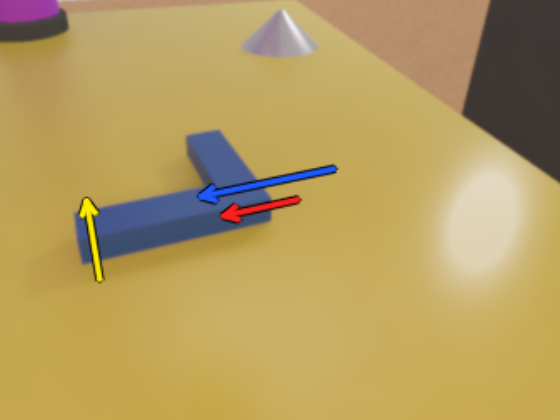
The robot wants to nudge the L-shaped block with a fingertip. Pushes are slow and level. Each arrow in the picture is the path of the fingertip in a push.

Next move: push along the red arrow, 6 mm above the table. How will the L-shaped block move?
It slides, and turns clockwise by about 25° (seen from above).
